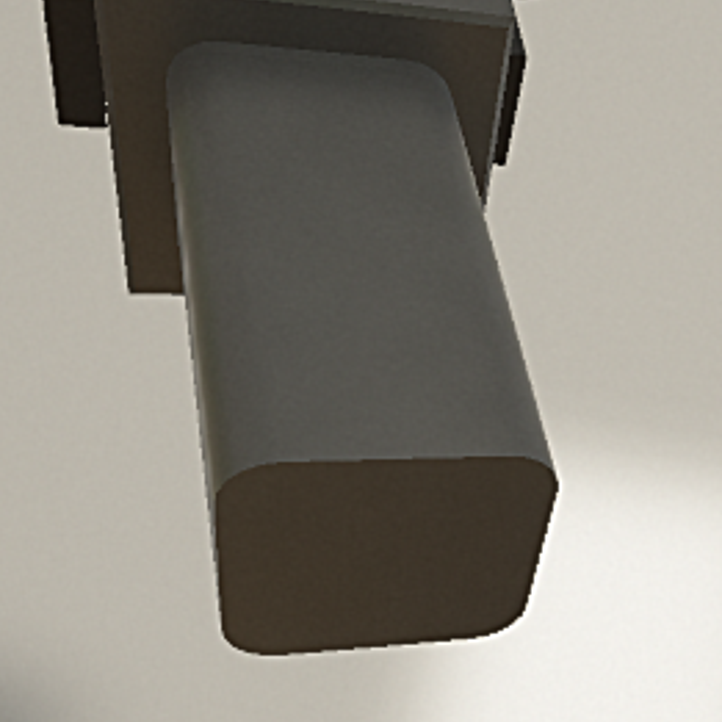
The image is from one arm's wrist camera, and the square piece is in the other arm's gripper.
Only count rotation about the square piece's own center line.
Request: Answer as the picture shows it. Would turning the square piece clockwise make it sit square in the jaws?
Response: yes

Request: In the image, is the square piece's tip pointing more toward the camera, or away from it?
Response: toward
